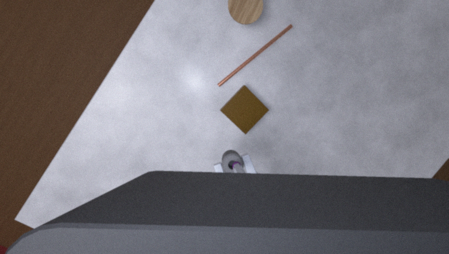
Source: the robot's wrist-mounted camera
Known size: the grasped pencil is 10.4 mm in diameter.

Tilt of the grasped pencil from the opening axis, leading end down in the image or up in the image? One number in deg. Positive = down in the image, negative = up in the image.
-0.1
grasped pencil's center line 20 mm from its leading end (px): (237, 168)
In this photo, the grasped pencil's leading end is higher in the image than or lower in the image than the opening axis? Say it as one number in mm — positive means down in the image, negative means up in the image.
0.0
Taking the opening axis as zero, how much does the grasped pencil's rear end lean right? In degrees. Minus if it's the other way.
+0.1
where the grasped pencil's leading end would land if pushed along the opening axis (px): (236, 165)
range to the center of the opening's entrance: 28.2 cm
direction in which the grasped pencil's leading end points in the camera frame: [-0.01, 0.03, 1.00]
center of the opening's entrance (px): (232, 165)
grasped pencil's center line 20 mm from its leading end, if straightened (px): (237, 168)
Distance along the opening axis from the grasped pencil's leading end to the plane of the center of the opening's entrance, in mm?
Can't tell exactly from nearly end-on: about 0 to 11 mm. A side view would settle it.
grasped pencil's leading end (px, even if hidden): (236, 165)
